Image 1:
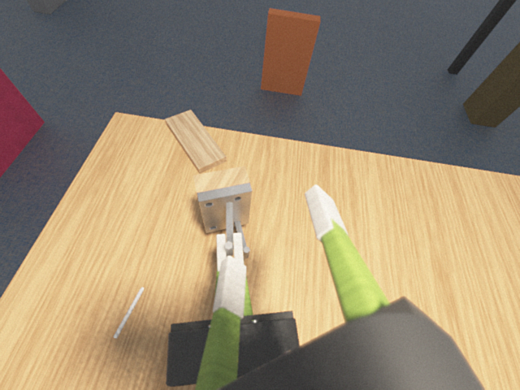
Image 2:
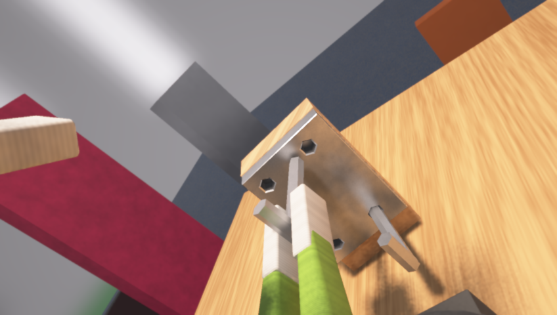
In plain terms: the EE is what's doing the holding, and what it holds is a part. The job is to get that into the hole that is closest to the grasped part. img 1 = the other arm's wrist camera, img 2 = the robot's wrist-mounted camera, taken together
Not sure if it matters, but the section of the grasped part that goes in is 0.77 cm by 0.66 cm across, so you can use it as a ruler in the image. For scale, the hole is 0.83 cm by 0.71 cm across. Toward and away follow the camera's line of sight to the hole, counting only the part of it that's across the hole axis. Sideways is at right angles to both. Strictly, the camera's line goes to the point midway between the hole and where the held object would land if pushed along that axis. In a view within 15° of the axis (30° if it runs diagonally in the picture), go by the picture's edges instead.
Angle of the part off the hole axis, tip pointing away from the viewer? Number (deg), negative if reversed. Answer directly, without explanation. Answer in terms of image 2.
-5

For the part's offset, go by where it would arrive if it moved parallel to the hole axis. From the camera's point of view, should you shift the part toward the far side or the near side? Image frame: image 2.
The near side

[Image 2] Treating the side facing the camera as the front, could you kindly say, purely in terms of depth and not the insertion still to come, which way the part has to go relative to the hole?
Toward the front

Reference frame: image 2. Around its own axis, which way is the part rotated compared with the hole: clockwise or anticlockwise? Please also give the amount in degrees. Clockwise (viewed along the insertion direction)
Anticlockwise, 2 degrees

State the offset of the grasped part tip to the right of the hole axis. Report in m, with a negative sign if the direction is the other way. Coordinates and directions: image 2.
-0.0086
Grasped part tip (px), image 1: x=229, y=203
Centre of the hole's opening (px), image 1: x=237, y=199
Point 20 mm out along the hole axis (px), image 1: x=242, y=215
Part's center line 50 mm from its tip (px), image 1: x=229, y=250
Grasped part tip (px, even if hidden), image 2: x=296, y=162
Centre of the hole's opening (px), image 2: x=308, y=147
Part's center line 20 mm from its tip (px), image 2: x=295, y=185
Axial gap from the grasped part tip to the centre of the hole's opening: 0.0030 m
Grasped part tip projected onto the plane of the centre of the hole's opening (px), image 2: x=295, y=160
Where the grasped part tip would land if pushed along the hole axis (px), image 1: x=228, y=201
